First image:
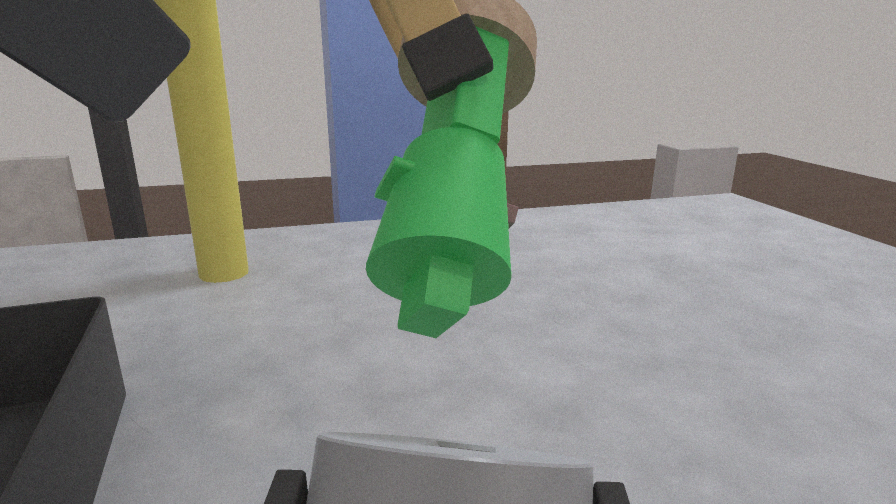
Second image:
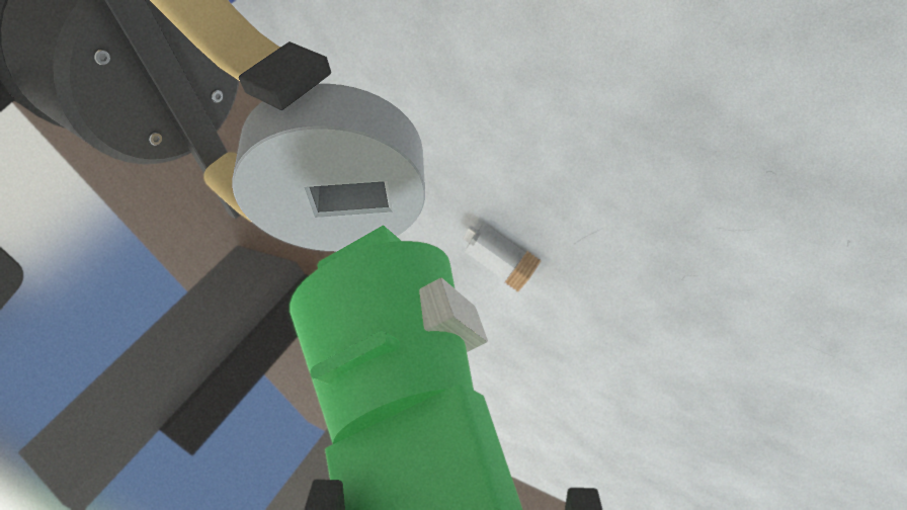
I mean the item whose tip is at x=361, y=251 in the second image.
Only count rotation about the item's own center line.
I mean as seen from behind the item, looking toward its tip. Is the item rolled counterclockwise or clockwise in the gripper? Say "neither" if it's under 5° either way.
counterclockwise
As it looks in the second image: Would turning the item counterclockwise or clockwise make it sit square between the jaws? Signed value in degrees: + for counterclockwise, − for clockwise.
-27
